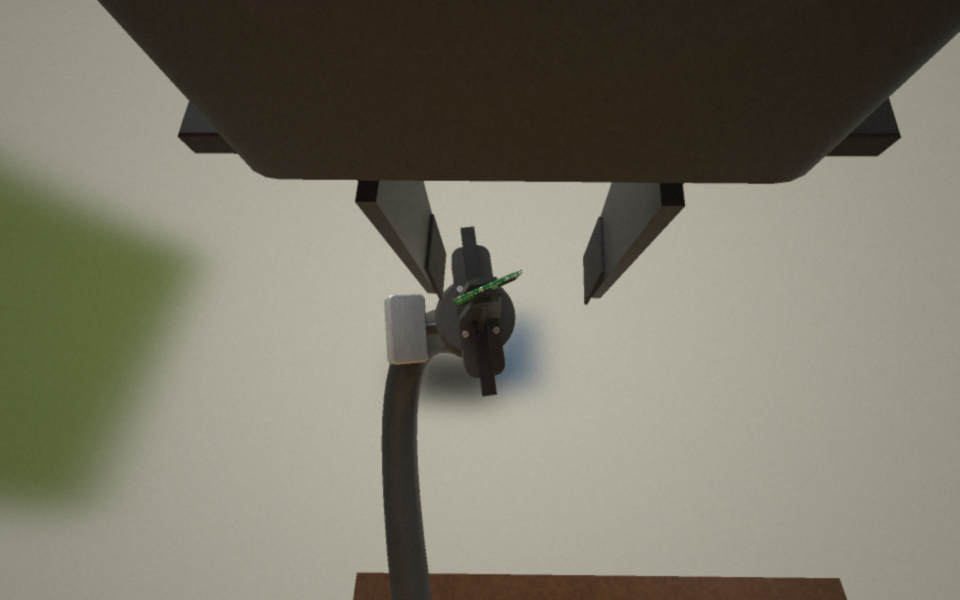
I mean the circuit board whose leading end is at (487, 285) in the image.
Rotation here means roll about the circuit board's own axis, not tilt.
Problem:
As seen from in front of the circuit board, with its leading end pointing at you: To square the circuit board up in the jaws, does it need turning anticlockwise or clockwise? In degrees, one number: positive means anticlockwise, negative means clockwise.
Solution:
-16
